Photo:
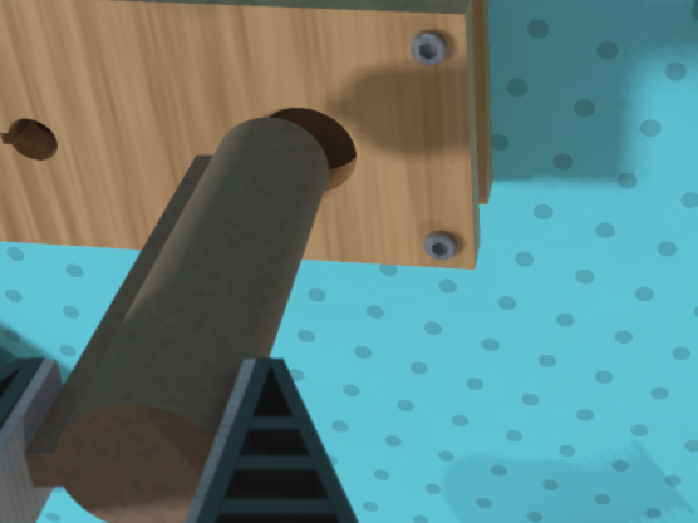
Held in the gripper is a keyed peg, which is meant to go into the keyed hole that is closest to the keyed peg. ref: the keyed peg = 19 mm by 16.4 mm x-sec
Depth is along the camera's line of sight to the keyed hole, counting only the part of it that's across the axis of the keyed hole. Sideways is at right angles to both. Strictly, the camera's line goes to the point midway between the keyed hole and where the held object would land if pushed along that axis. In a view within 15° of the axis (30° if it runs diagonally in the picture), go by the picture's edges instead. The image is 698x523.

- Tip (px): (272, 167)
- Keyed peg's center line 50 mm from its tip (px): (171, 400)
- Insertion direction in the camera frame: [0.10, -0.53, 0.84]
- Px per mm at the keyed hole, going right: 6.3
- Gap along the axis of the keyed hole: 14.4 mm
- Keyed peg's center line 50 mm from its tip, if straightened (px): (136, 439)
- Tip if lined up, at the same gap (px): (279, 208)
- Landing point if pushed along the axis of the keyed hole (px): (298, 114)

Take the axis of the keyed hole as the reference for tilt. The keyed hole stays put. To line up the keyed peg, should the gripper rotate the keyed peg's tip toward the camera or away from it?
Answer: Rotate the tip 8° toward the camera.

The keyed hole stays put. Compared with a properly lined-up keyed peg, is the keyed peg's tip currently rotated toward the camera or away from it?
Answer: The tip is rotated 8° away from the camera.

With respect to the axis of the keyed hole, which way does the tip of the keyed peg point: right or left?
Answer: Left

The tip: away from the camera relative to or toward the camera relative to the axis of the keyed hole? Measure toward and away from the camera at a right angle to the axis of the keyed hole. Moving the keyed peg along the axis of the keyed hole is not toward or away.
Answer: Toward

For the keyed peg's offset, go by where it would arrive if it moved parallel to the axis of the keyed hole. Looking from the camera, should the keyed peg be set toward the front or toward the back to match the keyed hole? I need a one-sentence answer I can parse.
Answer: It should be set toward the back.
